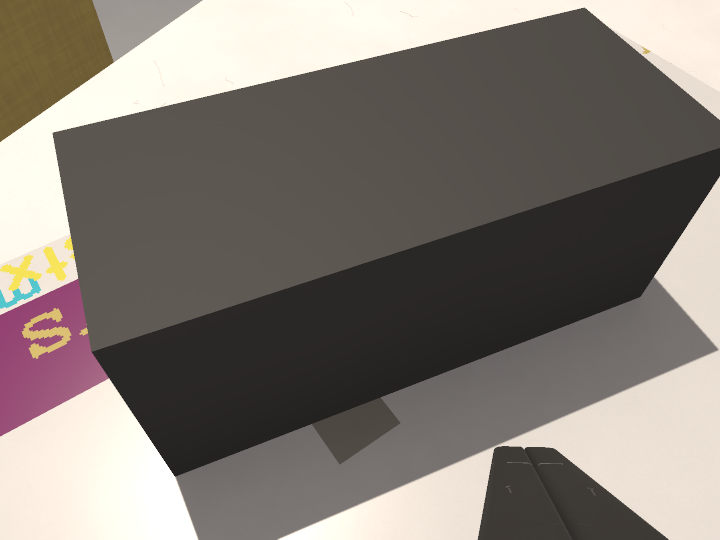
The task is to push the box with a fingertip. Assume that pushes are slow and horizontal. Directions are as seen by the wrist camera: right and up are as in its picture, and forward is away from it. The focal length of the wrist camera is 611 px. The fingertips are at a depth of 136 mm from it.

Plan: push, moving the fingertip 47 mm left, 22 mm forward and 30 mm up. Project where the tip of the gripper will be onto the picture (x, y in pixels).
[317, 313]

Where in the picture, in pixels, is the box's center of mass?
[392, 227]

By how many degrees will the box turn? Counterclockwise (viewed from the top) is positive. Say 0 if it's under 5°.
-21
